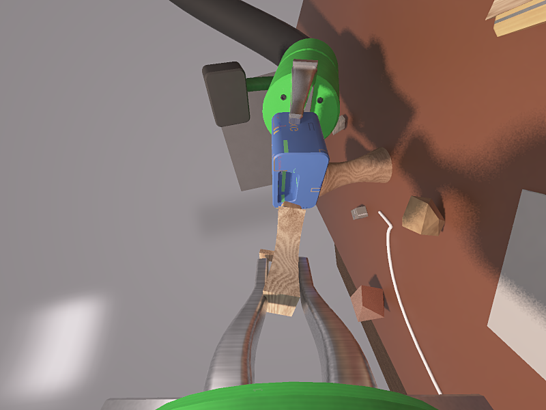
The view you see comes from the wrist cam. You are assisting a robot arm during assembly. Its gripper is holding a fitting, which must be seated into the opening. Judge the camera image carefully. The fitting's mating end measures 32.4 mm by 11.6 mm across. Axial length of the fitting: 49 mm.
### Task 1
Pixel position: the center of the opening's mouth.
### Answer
(287, 188)

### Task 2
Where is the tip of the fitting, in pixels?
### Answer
(290, 217)

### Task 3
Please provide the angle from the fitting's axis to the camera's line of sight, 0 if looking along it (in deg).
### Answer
53.7 degrees

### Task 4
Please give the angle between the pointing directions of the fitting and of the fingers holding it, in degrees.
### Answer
23.5 degrees

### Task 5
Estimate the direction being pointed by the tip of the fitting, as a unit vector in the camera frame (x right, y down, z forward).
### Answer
[0.16, -0.76, 0.63]

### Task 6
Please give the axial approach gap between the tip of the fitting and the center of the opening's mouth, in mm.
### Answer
26.0 mm

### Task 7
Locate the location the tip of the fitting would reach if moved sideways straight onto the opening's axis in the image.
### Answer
(290, 220)

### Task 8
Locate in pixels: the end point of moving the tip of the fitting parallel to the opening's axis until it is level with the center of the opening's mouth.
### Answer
(288, 184)

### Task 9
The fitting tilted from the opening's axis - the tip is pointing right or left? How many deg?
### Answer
right, 9.5 degrees

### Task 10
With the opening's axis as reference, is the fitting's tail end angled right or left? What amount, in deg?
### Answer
left, 9.5 degrees

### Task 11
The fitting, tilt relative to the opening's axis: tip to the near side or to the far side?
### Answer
far side

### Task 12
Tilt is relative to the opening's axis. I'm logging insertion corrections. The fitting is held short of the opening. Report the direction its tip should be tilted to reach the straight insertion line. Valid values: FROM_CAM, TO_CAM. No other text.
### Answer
TO_CAM

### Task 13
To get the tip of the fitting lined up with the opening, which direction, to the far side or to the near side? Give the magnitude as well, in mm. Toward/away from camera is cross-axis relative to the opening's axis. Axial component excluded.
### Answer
far side, 4.2 mm

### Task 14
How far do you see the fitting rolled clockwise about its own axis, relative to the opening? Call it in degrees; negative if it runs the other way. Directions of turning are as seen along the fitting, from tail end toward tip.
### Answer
0.5

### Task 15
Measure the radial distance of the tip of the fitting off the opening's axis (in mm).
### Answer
4.3 mm
